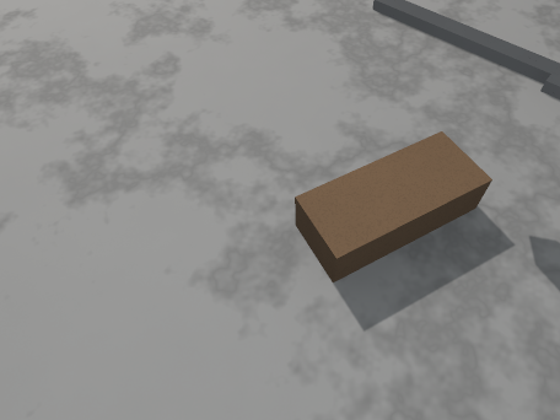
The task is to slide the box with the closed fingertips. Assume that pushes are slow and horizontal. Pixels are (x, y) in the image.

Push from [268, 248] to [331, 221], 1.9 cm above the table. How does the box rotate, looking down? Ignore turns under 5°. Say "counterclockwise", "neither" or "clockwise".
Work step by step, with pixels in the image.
In the image, it goes mostly right.
The center of mass is at [390, 203]. Projected to the push's height, it's at [392, 196].
The push's line passes through the center of mass.
Pushing right, through the center of mass, slides it with almost no turn.
Answer: neither
